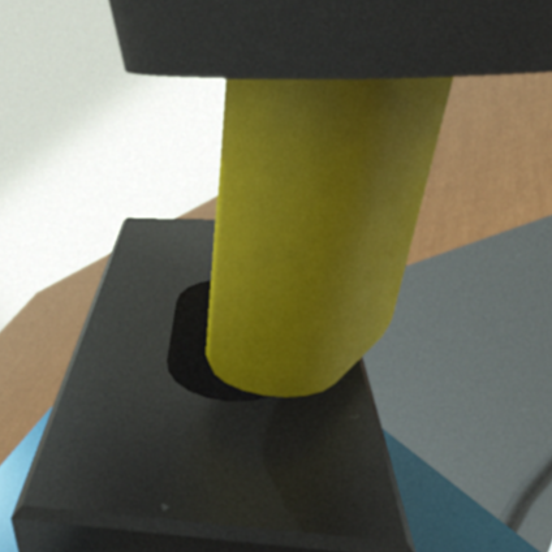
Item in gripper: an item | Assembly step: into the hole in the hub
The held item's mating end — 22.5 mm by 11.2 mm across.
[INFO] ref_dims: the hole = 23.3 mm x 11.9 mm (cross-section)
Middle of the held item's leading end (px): [301, 343]
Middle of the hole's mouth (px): [230, 331]
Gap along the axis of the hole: 2.5 mm
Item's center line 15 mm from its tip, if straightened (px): [337, 169]
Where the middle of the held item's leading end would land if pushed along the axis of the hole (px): [296, 365]

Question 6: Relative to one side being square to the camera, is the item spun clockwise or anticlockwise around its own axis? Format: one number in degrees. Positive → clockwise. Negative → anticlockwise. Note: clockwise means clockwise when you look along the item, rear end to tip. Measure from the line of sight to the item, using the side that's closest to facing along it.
21

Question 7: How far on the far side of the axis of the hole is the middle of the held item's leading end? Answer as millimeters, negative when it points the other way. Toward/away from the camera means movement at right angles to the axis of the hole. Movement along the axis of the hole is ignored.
-4.8

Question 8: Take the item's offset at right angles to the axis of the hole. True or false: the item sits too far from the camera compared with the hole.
False

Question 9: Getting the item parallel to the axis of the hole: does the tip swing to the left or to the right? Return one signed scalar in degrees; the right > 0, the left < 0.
-1

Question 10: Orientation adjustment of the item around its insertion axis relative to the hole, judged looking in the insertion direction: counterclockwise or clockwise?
counterclockwise

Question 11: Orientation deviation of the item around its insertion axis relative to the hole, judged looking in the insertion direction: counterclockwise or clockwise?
clockwise

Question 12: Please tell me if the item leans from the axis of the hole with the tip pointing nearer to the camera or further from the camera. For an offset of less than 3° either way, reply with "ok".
Nearer

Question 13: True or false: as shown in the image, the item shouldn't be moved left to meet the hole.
False

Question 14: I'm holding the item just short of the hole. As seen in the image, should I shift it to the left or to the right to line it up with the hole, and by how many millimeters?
To the left, 6.7 mm
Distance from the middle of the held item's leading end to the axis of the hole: 8.3 mm
